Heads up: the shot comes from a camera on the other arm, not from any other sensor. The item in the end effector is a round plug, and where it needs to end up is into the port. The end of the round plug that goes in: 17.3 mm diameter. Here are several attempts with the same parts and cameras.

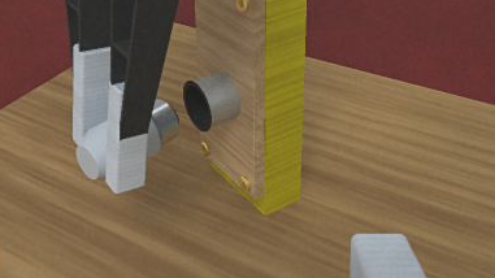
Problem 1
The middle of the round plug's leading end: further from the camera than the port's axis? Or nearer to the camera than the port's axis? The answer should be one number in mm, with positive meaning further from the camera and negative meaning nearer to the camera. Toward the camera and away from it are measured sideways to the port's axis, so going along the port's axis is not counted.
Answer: +0.1

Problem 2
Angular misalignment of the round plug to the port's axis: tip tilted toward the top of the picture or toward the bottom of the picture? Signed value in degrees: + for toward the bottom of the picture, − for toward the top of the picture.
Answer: -8

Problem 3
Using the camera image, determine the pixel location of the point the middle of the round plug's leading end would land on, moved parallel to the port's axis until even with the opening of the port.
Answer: [196, 106]

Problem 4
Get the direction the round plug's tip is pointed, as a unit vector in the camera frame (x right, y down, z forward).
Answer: [0.71, -0.34, 0.62]

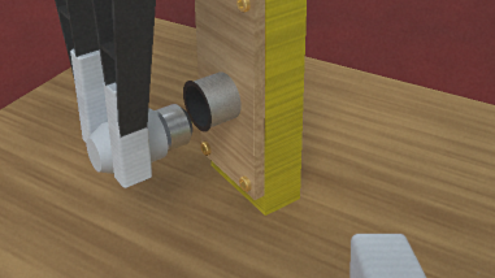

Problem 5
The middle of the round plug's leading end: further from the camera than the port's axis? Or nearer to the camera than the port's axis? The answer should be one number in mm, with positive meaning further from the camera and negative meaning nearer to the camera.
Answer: +2.9

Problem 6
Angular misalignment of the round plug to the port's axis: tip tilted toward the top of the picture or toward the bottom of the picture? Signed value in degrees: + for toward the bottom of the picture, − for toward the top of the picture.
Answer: +1

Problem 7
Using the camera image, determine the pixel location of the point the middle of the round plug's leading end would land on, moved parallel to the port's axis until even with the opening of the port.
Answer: [197, 117]

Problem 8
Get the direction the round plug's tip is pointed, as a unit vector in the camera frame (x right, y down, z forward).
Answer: [0.85, -0.24, 0.47]

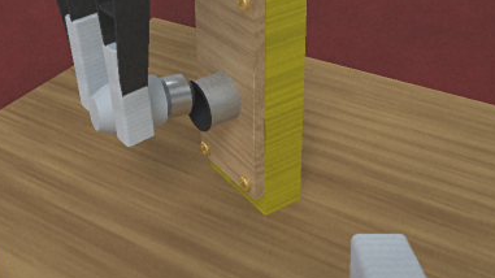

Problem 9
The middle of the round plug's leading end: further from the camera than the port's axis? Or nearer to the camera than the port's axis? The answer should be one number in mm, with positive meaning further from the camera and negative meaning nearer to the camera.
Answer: +1.2

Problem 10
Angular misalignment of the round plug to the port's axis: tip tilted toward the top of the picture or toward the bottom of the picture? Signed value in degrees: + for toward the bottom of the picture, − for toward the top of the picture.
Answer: +7

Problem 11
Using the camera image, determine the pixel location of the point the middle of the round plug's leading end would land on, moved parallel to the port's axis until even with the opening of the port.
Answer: [190, 92]

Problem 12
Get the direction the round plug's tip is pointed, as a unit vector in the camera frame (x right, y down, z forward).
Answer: [0.89, -0.16, 0.42]

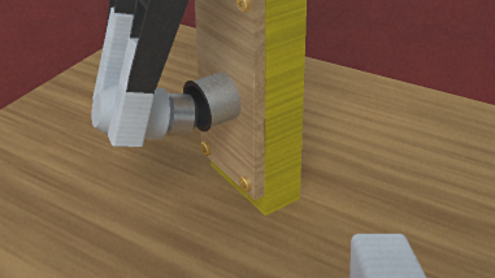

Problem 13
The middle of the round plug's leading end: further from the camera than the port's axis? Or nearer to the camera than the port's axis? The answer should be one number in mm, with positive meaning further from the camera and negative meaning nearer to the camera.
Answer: +2.0

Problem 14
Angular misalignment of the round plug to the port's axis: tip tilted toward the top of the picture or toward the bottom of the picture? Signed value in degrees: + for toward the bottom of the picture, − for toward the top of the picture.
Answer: +22

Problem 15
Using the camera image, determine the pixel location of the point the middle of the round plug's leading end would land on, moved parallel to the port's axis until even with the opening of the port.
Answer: [197, 113]

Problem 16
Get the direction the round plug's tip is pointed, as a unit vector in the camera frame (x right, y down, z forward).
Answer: [0.92, 0.10, 0.39]

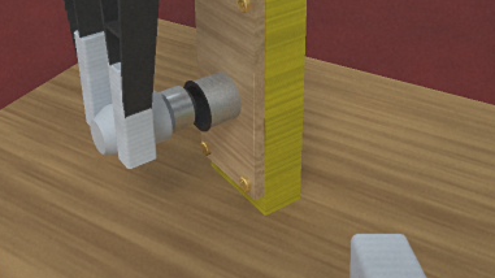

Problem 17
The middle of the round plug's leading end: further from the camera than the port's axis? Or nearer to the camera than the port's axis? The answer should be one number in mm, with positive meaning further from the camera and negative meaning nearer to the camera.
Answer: -1.2

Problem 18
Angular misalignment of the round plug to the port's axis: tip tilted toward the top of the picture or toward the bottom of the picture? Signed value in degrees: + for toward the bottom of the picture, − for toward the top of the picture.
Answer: 0

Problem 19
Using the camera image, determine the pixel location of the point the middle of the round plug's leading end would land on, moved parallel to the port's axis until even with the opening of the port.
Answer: [196, 101]

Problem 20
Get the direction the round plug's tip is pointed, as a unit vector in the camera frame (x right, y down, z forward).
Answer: [0.85, -0.26, 0.47]

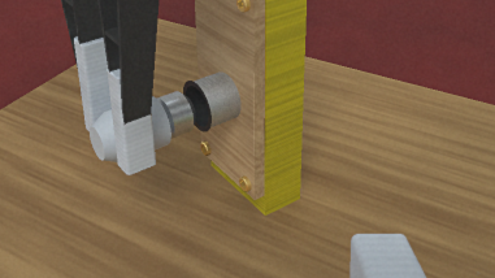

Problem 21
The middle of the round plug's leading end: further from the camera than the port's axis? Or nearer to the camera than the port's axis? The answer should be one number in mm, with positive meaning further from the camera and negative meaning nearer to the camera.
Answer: 0.0

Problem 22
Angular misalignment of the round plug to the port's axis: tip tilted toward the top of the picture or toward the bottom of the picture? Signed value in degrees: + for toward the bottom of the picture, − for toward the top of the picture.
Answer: 0

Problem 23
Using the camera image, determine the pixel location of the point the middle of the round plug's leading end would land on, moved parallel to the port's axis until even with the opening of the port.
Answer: [196, 106]

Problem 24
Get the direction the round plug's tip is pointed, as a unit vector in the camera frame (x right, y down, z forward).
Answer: [0.85, -0.26, 0.46]

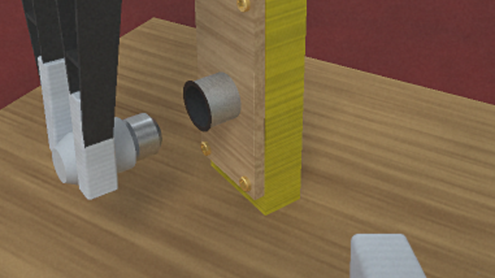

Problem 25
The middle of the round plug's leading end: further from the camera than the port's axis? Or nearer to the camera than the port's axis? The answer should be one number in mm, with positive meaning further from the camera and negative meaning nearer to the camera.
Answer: +2.6

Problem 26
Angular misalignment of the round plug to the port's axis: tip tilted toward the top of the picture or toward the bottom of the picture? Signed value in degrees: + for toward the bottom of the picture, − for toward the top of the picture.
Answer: +1

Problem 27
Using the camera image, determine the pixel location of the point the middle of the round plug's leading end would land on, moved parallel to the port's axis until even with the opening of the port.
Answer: [197, 115]

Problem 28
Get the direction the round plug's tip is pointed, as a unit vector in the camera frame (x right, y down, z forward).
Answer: [0.84, -0.24, 0.49]

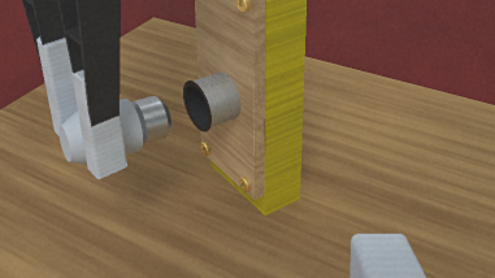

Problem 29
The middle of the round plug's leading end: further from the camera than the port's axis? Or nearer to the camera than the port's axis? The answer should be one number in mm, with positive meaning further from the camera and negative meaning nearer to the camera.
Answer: -4.7

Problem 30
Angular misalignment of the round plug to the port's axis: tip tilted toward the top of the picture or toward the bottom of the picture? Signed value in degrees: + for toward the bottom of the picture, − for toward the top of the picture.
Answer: +4

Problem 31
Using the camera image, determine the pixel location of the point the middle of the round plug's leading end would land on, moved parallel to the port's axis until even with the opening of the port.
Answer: [200, 102]

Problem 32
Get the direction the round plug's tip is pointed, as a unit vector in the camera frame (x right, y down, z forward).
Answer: [0.88, -0.20, 0.44]
